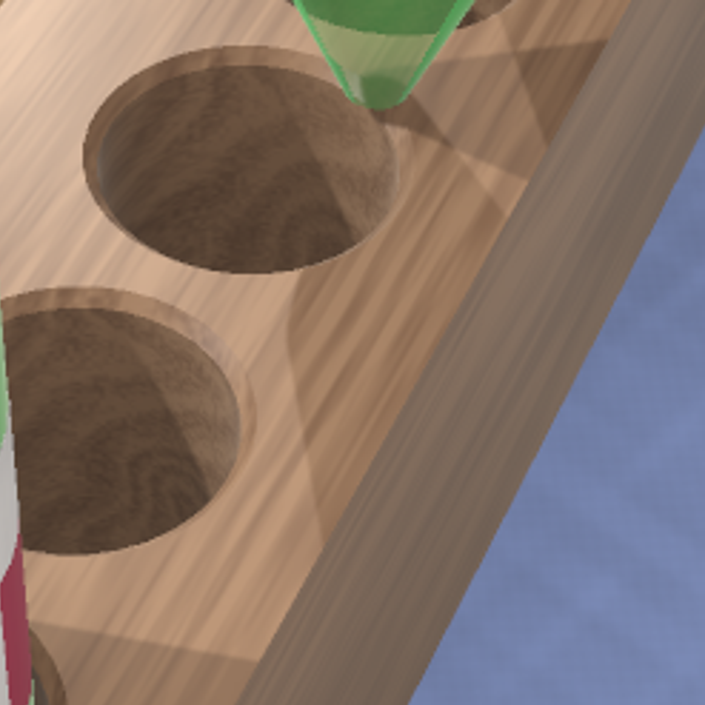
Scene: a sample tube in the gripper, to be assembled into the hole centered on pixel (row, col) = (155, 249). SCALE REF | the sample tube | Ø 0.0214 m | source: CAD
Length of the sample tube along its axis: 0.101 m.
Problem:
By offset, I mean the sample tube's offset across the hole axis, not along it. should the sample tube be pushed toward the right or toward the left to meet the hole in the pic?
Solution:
toward the left
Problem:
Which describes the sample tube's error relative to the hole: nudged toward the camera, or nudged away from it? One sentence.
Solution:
It's nudged away from the camera.
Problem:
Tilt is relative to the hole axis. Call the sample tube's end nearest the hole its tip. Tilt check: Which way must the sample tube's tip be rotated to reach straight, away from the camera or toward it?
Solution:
The tip must be rotated 3° toward the camera.
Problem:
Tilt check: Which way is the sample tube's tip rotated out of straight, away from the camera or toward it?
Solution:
The tip is rotated 3° away from the camera.
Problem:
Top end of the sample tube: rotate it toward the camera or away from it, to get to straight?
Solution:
Away
